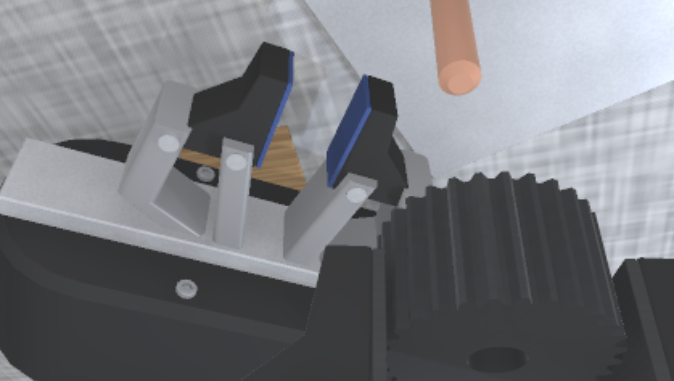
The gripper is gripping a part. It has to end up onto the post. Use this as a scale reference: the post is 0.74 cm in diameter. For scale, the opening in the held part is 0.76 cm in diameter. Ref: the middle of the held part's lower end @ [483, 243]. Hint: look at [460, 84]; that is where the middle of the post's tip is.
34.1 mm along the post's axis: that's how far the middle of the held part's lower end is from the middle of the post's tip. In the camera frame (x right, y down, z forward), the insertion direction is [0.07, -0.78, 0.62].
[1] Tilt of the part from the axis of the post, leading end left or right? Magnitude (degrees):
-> right, 1°
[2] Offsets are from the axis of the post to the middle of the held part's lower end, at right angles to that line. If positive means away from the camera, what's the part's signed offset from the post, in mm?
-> +2.7 mm
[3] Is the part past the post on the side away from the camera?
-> Yes
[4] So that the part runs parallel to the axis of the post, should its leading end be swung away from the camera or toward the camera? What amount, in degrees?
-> away, 4°
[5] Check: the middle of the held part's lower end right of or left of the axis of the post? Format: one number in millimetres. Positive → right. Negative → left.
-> 0.1
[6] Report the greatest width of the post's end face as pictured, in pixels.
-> 25 px
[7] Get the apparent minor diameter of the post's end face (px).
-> 20 px
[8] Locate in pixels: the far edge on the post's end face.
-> [461, 93]
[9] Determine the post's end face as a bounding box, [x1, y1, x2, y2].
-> [448, 73, 473, 93]
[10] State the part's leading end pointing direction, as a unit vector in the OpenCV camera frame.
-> [0.06, -0.82, 0.57]
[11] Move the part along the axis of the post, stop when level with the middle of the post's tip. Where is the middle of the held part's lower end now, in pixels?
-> [462, 96]
